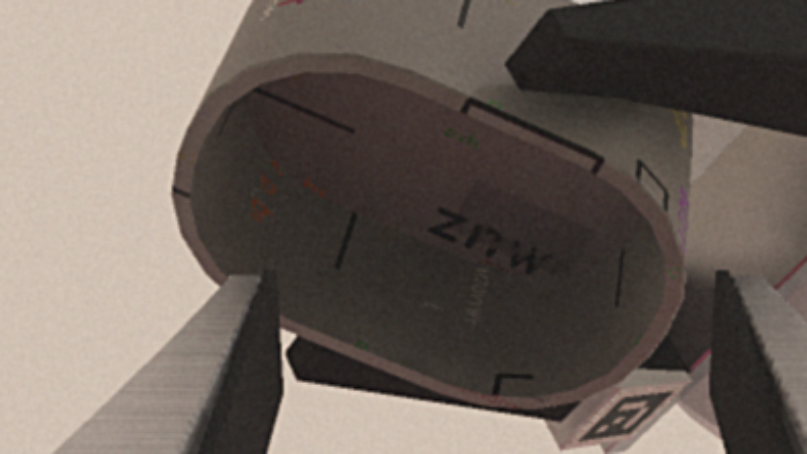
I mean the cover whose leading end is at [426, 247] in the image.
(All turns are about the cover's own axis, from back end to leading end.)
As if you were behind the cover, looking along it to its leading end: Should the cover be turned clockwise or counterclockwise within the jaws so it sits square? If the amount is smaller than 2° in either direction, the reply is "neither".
Counterclockwise

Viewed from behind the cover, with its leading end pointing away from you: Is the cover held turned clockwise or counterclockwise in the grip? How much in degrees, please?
Clockwise, 8°
